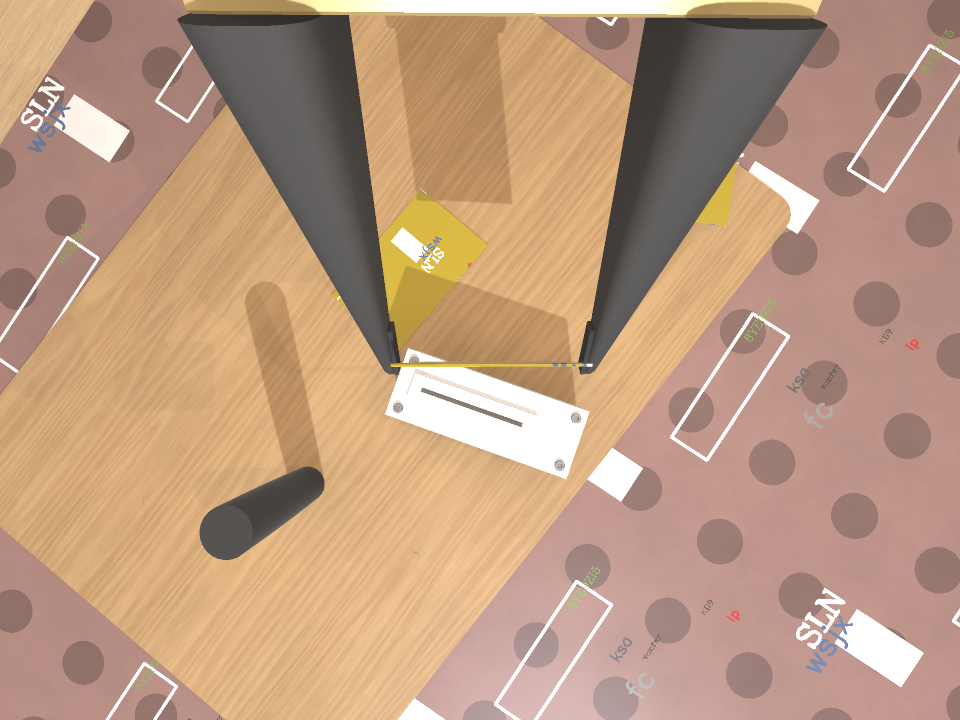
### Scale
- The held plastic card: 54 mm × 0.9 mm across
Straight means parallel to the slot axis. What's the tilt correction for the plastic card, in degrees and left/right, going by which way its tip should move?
3° right
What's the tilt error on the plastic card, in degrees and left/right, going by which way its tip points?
3° left
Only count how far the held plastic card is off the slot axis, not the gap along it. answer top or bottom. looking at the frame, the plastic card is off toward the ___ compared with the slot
top
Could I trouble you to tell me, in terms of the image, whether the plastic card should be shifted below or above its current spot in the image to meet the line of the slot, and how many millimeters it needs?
Below, 22.6 mm
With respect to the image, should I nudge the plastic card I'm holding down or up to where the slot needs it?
down
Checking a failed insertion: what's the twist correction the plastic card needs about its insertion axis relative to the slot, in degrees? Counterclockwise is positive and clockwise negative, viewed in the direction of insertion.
-19°
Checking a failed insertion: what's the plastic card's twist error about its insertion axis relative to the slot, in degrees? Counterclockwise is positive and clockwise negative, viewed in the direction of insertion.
19°
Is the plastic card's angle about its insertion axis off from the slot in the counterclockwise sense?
Yes.
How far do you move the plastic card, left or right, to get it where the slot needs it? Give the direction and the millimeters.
7.6 mm left
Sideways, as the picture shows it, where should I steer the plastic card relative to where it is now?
Further left
